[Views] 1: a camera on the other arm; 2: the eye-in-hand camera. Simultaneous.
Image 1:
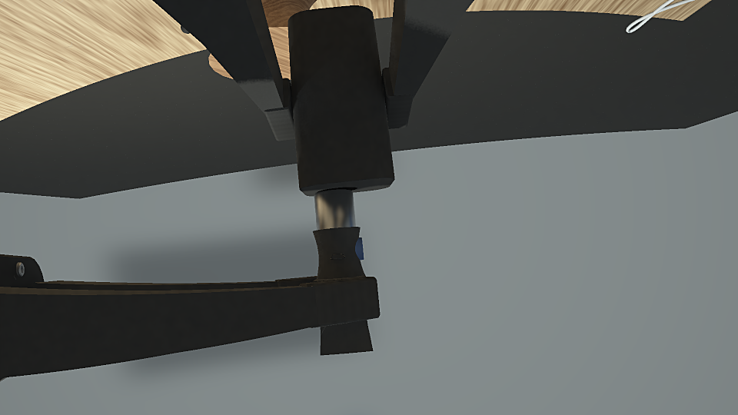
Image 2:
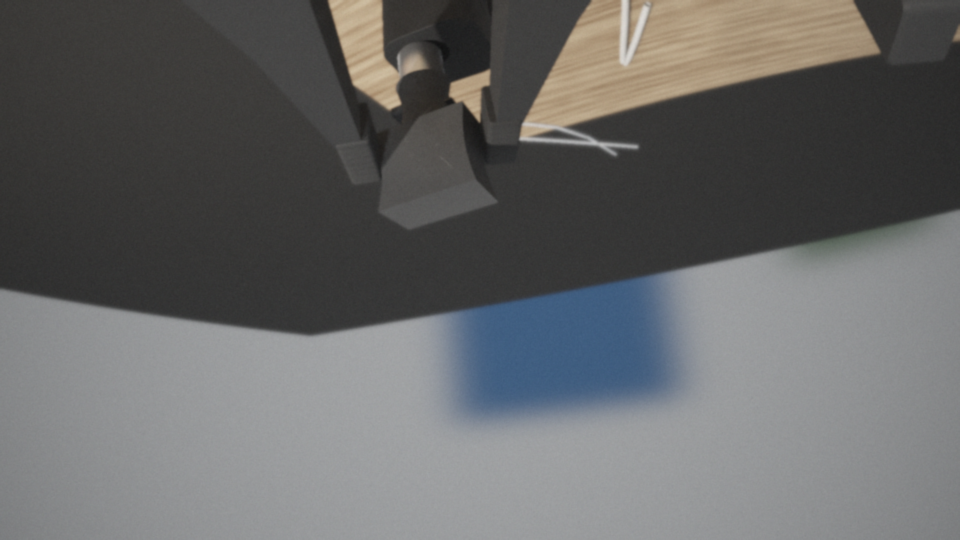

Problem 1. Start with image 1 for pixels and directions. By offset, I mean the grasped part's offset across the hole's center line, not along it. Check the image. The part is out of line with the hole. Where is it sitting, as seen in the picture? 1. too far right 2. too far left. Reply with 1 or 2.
2
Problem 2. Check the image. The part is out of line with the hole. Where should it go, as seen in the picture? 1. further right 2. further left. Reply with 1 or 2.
1
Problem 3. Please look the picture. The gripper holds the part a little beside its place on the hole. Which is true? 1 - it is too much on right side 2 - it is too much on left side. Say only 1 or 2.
2
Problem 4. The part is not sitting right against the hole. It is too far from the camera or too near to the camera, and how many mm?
Too far from the camera, by 2.3 mm.
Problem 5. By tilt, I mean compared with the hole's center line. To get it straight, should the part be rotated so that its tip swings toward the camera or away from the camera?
Toward the camera
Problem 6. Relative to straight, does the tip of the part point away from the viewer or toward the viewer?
away
